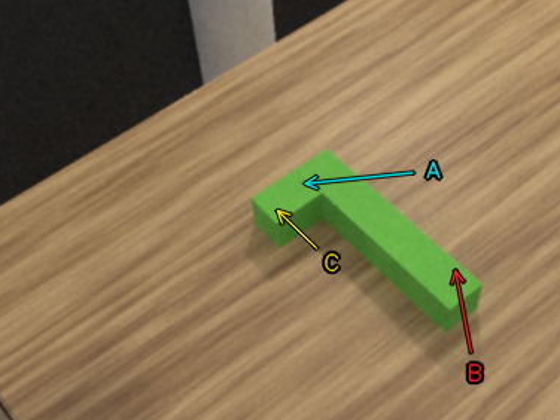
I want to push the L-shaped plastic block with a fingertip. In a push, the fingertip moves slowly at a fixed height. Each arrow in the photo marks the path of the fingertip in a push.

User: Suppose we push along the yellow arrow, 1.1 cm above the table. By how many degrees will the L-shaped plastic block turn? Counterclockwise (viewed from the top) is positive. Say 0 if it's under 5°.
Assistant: -16
